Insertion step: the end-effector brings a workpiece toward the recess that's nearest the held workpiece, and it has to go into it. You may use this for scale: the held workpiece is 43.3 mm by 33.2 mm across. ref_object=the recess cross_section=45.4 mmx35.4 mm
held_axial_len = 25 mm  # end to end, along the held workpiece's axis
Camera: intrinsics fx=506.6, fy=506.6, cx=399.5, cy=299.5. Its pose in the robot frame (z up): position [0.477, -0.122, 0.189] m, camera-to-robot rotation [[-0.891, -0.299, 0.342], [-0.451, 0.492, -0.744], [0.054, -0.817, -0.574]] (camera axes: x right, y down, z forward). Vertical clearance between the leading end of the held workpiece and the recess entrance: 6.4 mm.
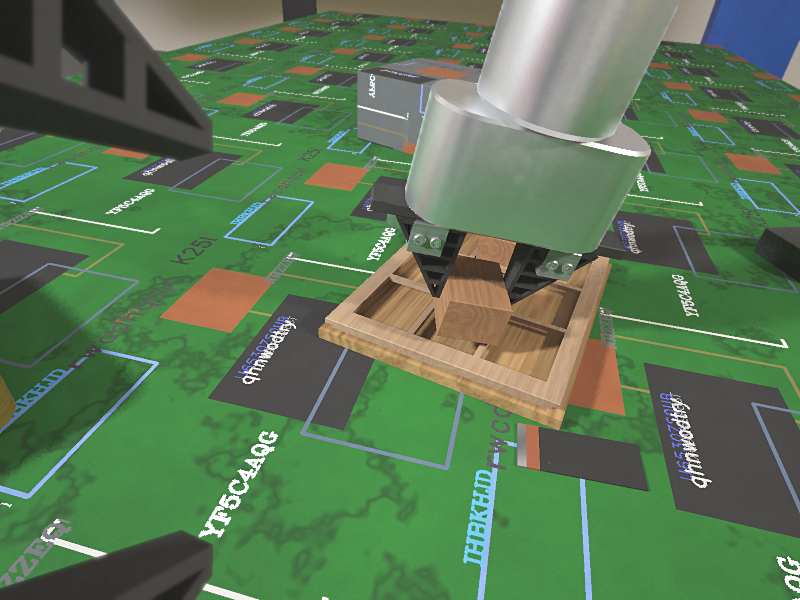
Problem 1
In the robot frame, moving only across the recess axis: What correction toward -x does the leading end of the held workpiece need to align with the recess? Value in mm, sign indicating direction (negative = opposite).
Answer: -2
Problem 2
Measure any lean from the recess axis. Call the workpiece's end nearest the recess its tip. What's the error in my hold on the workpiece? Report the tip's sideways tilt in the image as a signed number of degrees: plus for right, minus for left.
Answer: -10°
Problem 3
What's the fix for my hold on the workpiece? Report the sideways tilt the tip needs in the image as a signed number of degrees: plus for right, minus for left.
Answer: 10°
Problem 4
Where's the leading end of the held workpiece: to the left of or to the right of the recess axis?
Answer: Right
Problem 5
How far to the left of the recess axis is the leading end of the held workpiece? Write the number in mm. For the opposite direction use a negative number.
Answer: -2
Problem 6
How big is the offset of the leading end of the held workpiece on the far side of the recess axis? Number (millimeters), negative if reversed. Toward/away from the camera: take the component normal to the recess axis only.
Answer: -1
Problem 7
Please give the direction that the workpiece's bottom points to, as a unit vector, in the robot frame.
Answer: [0.18, 0.02, -0.98]
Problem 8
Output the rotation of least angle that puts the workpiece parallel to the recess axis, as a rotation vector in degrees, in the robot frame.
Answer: [-1, 11, 0]
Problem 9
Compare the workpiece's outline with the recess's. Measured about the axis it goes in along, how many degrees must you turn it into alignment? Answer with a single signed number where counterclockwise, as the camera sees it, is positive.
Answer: -28 degrees
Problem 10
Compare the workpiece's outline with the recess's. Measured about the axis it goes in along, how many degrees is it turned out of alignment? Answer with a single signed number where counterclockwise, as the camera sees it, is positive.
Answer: +28 degrees
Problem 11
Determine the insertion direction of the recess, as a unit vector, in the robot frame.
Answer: [0.00, 0.00, -1.00]
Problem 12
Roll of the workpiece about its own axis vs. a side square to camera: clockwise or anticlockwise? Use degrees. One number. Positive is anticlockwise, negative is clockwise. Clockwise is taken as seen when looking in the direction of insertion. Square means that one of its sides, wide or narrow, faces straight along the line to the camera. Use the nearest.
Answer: 20
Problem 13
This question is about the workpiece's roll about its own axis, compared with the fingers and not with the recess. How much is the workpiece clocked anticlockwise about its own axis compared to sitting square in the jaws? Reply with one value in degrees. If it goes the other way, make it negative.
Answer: 0
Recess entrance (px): [457, 322]
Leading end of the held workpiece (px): [462, 314]
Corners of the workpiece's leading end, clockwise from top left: [432, 286], [484, 296], [495, 345], [437, 335]
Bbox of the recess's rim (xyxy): [413, 294, 499, 355]
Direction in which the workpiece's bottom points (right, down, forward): [-0.23, 0.76, 0.61]
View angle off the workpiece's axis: 53°
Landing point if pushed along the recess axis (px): [461, 323]
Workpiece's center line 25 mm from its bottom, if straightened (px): [468, 277]
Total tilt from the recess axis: 11°
